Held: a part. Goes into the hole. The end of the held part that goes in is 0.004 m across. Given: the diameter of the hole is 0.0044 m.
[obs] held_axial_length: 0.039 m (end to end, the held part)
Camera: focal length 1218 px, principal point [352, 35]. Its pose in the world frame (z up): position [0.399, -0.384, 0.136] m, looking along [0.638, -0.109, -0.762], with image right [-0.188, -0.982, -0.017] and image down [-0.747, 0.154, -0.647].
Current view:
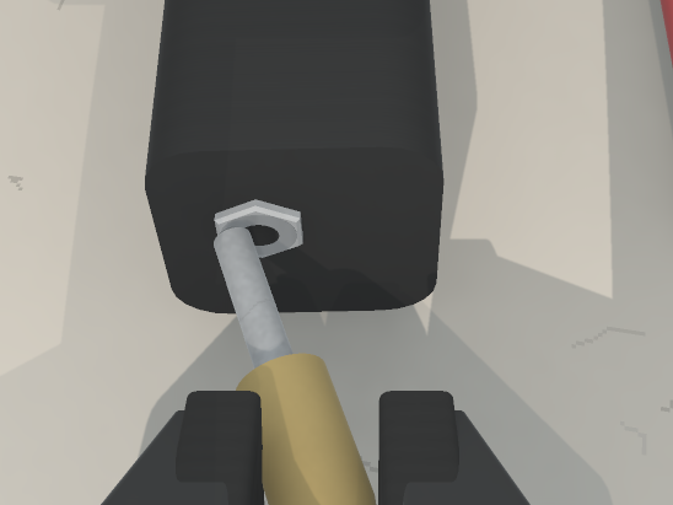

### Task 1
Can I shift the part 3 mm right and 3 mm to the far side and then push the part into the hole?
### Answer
No. Tilt the part's tail end 18° left and 6° to the far side, pivoting on its leading end. Then make that move, and push it straight in.

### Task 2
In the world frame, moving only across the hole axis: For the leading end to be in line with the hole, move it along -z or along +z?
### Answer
-z

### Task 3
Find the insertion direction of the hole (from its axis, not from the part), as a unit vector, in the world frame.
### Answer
[0.99, -0.17, 0.00]

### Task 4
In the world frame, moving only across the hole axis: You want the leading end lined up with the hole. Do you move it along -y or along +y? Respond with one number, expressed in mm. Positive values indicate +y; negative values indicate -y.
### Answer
-3

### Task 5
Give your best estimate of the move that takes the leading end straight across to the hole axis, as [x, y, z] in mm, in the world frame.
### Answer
[-0.5, -2.6, -3.5]

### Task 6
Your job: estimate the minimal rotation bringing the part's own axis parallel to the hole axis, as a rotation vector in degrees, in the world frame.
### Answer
[-1, -4, -19]
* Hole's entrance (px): [259, 235]
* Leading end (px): [230, 235]
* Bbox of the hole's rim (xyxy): [238, 224, 279, 245]
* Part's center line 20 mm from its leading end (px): [287, 400]
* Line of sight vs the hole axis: 59°
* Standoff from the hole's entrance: 2 mm
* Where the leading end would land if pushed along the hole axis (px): [231, 218]
